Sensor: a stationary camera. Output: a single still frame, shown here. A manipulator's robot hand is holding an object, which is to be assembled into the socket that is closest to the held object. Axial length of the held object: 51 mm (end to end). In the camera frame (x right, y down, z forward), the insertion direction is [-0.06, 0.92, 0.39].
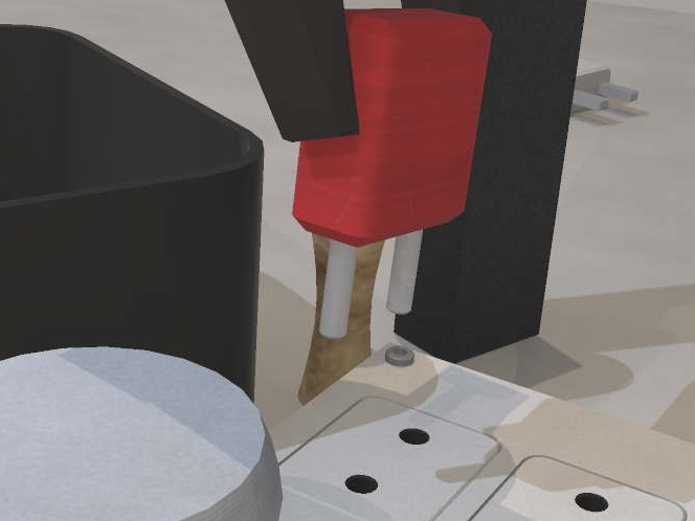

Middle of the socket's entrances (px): [388, 459]
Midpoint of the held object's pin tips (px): [366, 322]
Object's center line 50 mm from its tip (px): [407, 19]
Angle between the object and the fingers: 18 degrees
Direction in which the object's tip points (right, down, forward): [-0.12, 0.95, 0.29]
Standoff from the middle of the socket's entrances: 27.5 mm
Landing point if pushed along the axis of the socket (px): [355, 463]
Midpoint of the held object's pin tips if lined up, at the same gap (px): [401, 319]
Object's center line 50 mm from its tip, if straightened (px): [390, 23]
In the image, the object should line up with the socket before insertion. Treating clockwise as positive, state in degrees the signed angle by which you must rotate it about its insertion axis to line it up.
-6°
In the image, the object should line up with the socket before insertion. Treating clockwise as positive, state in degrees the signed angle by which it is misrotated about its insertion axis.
+6°
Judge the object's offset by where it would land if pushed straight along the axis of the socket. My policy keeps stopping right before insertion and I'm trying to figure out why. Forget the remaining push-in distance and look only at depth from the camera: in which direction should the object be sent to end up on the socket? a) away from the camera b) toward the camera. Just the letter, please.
a
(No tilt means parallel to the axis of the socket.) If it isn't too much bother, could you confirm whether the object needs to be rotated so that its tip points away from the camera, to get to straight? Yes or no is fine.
Yes
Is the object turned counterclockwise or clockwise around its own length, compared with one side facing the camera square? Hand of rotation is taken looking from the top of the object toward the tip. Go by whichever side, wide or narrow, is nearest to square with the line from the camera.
Clockwise
